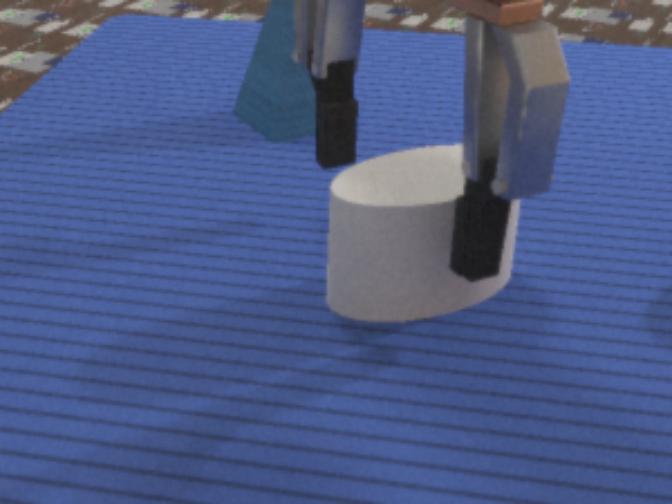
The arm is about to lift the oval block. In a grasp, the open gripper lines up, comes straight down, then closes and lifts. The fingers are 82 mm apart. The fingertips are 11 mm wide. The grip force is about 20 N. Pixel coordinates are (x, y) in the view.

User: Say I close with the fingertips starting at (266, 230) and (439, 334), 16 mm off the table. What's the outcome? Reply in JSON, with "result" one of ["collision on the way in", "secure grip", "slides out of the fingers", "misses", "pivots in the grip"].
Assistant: {"result": "slides out of the fingers"}
